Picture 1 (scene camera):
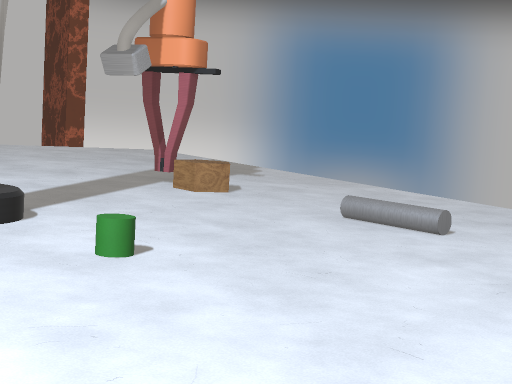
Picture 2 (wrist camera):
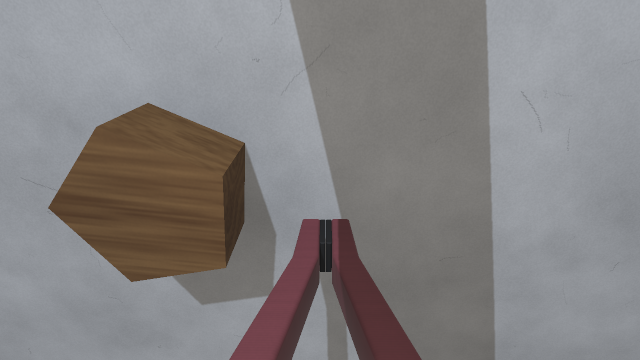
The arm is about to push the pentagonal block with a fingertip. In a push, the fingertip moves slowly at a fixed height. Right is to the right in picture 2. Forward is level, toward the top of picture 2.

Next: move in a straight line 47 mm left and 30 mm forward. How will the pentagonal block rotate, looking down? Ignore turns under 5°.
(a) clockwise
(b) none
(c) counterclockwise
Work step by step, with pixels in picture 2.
The push goes from (325, 233) to (199, 165).
In picture 2, it goes mostly left.
The center of mass is at (166, 195).
The push's line passes above the center of mass.
Pushing left, above the center of mass, turns it counterclockwise.
Answer: c

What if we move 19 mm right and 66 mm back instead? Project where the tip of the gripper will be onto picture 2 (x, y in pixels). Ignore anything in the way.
(362, 339)
